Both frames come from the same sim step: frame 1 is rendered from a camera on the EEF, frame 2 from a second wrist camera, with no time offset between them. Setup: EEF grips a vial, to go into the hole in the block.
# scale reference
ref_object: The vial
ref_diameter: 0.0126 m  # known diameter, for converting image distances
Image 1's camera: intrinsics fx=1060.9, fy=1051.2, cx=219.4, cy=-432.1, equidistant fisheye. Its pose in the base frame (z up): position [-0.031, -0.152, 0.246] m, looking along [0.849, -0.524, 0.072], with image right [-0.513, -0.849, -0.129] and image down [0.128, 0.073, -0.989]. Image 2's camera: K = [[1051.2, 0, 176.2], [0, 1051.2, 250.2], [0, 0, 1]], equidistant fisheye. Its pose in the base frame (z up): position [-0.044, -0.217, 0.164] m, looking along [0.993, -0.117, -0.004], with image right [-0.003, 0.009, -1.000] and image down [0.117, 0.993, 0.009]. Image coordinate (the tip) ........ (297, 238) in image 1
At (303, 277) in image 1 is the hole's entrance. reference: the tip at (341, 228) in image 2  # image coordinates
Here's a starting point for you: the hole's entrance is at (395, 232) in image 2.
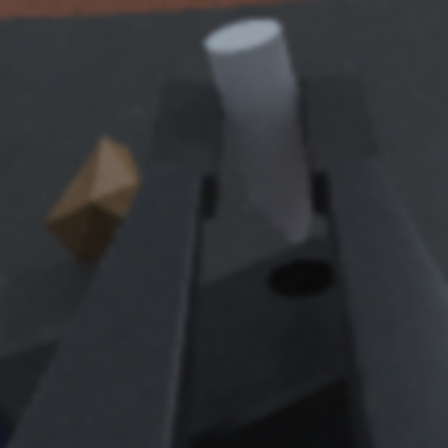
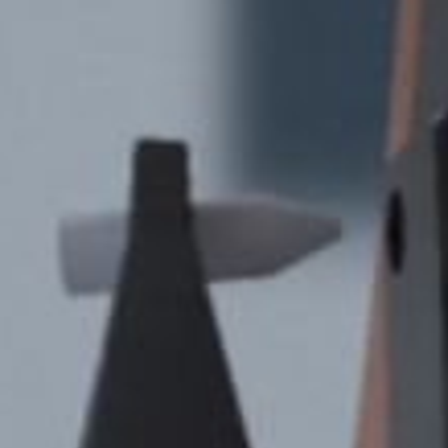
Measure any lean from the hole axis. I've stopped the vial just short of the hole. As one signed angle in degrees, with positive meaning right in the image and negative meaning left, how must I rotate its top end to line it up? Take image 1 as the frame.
6°
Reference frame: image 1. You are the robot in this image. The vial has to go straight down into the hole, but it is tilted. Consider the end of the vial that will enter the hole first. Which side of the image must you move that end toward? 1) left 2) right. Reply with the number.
1
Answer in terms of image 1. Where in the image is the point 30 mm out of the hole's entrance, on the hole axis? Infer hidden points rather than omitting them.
(284, 139)
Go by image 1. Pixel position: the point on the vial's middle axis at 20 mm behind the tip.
(272, 146)
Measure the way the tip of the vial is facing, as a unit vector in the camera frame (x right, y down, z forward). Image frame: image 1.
[0.23, 0.97, -0.08]
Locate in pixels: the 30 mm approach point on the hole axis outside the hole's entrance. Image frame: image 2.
(196, 233)
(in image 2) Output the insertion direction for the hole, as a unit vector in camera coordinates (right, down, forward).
[1.00, -0.01, 0.00]
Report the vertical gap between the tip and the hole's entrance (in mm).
8.1
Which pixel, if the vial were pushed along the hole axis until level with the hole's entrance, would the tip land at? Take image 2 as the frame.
(393, 228)
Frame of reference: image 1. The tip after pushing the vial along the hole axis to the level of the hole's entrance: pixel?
(302, 273)
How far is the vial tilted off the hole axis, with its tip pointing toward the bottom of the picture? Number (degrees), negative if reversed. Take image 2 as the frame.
-5
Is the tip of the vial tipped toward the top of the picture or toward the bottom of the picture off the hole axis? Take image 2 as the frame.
up
